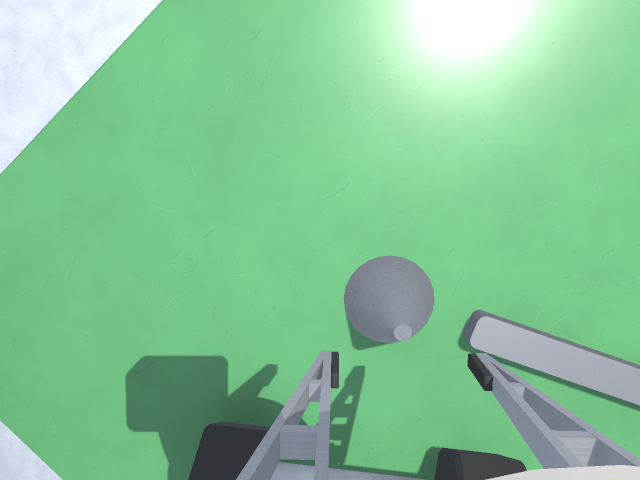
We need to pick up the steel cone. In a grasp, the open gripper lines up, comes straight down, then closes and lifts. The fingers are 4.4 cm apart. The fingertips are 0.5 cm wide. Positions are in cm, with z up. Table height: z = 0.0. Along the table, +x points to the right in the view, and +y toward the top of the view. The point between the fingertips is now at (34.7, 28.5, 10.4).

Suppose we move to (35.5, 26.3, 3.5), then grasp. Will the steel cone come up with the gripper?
No.

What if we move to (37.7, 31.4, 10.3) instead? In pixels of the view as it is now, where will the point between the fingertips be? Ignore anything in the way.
(494, 276)

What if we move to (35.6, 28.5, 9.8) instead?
(424, 352)

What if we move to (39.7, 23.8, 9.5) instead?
(529, 469)

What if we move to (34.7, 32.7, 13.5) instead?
(426, 256)

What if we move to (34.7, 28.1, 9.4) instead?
(398, 357)

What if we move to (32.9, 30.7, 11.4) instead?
(352, 305)

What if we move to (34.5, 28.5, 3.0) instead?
(375, 297)

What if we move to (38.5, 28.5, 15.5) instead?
(612, 462)
